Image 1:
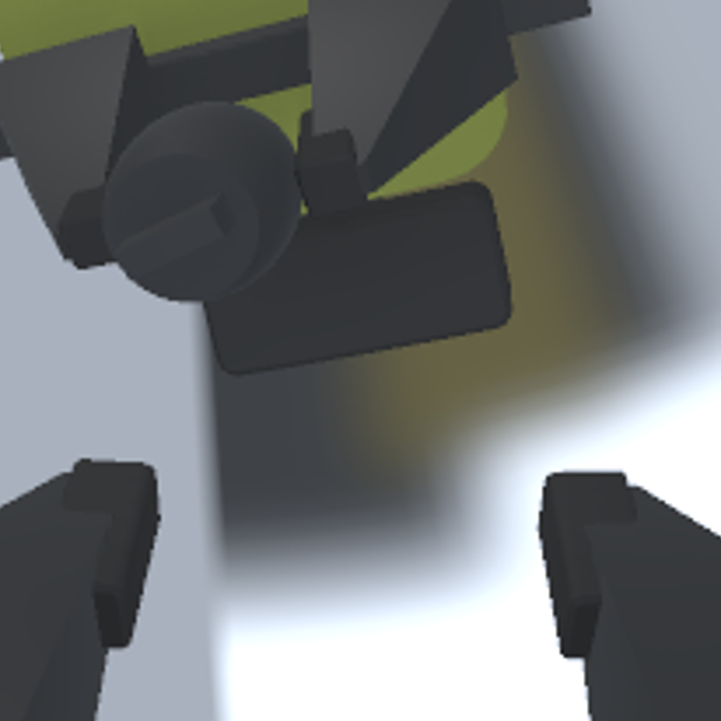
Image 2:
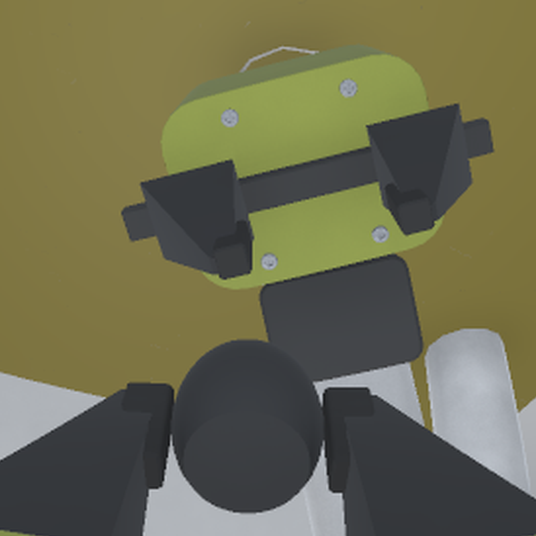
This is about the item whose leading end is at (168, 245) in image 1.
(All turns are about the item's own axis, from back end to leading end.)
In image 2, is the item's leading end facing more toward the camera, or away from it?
away
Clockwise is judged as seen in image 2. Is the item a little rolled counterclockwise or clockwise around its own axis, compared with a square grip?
clockwise
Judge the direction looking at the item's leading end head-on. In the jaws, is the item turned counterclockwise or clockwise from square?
counterclockwise
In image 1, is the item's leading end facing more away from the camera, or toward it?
toward
